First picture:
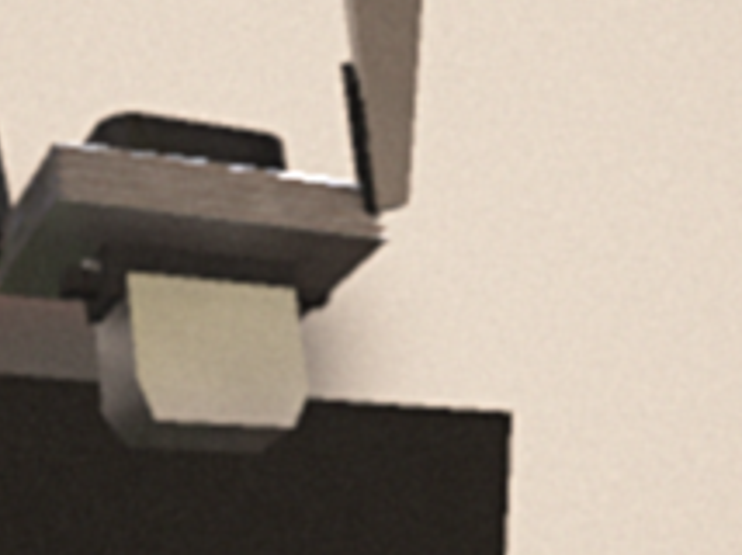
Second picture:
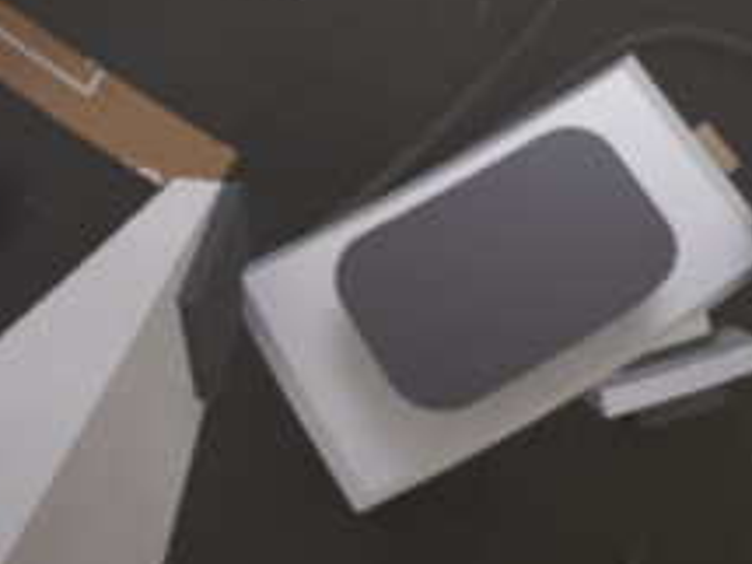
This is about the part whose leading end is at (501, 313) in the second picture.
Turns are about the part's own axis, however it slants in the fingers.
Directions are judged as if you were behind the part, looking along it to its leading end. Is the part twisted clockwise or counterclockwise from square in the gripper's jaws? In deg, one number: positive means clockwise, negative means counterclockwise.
-31.1
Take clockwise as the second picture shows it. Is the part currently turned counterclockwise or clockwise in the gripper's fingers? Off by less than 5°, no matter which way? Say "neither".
counterclockwise
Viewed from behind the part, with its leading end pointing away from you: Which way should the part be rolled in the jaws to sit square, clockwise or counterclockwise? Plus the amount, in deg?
clockwise, 31.1°
